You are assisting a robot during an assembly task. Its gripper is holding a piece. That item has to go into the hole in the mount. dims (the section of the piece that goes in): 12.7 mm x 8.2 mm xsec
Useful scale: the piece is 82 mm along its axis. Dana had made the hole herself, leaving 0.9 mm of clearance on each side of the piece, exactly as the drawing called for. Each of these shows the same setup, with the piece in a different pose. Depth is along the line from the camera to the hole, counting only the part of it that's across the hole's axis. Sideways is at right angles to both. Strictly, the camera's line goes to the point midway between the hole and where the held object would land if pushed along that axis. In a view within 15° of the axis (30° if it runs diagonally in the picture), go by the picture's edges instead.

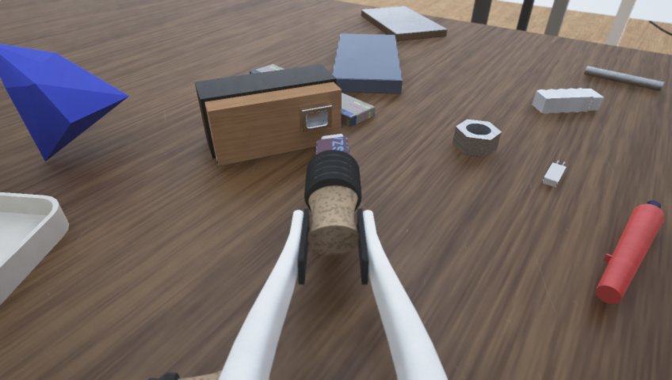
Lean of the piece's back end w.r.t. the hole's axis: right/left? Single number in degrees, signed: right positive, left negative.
-18.1

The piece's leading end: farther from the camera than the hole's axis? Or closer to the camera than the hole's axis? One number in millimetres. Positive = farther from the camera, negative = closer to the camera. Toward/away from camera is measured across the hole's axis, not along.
-2.6
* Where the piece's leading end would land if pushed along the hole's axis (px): (314, 117)

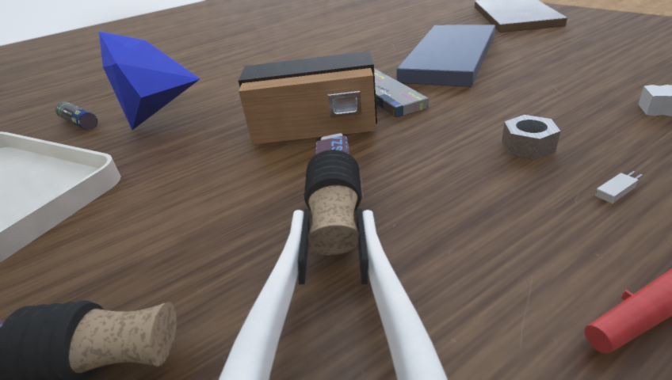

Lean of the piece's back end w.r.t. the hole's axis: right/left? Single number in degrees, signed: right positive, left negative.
-1.5

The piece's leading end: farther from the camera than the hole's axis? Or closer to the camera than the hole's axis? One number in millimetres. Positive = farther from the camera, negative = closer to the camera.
+8.2
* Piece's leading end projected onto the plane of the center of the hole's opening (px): (331, 118)

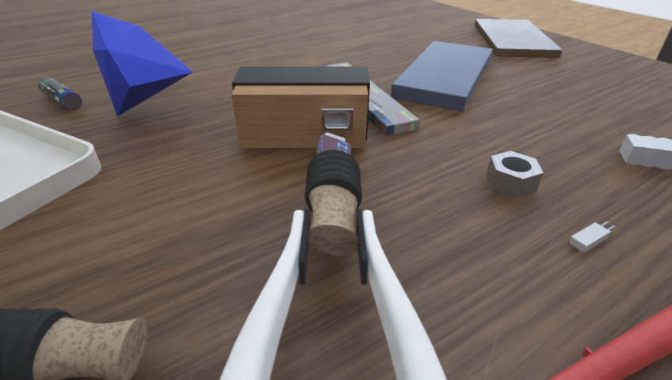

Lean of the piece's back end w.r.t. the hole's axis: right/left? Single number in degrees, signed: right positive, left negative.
0.0

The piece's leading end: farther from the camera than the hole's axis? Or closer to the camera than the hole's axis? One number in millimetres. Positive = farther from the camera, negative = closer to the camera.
+0.4
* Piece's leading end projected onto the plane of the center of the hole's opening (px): (333, 121)

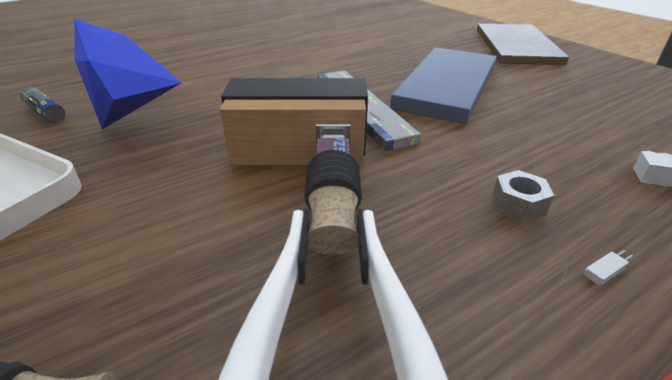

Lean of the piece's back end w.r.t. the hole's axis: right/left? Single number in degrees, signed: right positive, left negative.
0.0

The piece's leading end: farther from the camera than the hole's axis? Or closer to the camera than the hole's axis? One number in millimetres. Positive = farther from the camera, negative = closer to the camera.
0.0
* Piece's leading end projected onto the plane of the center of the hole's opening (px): (333, 137)

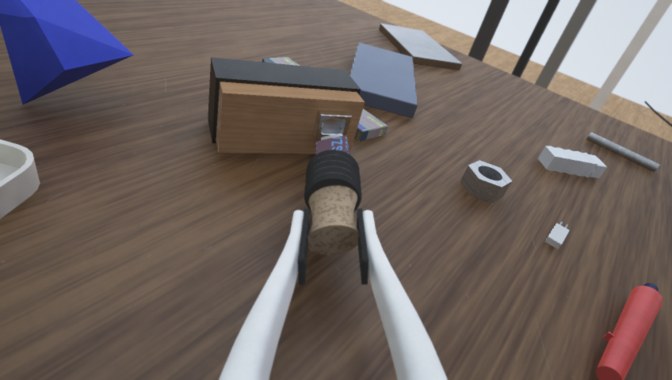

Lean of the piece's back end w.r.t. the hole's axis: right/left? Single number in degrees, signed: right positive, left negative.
-14.3
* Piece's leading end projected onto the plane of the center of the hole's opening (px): (326, 129)

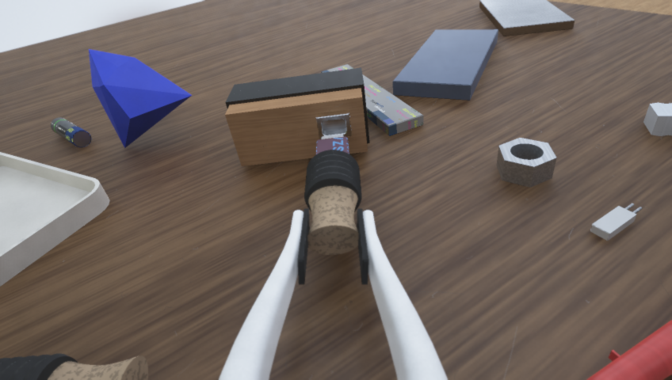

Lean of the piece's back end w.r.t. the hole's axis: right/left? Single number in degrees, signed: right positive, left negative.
-0.2

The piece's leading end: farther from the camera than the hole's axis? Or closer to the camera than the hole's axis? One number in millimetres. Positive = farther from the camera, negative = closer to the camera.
+0.2
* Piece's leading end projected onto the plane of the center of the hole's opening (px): (333, 127)

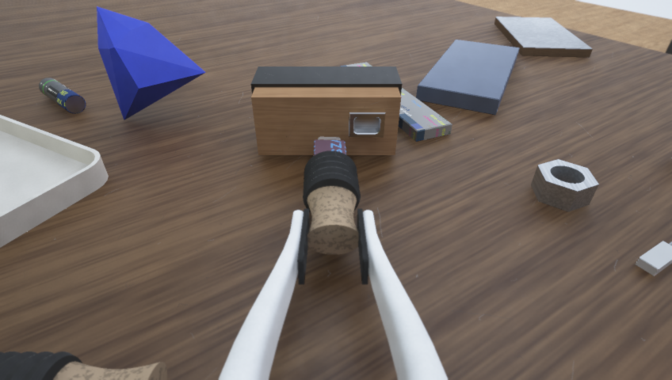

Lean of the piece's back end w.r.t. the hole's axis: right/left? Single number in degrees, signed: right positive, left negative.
+1.9

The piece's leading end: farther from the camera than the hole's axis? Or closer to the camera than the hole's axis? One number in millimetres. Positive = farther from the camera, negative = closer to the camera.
+8.0
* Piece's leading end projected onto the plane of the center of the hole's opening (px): (329, 140)

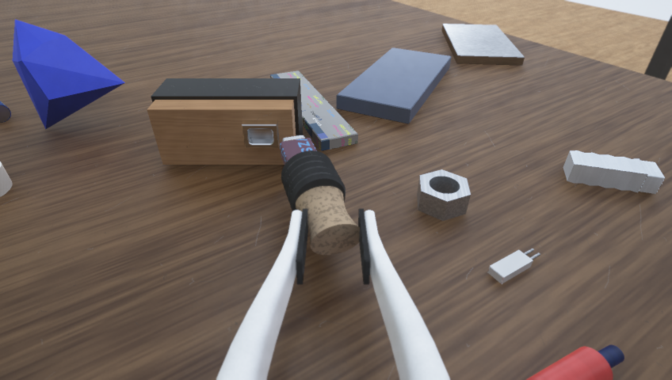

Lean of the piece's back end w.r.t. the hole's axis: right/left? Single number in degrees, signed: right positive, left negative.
+16.6

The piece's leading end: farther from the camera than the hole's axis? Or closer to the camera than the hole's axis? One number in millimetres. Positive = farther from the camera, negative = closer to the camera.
-7.0
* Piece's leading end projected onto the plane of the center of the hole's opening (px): (294, 134)
